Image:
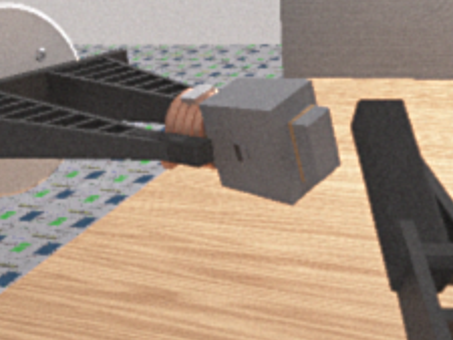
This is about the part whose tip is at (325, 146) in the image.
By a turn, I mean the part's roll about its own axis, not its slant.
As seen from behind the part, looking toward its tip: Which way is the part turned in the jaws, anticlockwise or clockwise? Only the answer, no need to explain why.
Clockwise
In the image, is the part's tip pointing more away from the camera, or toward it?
Toward
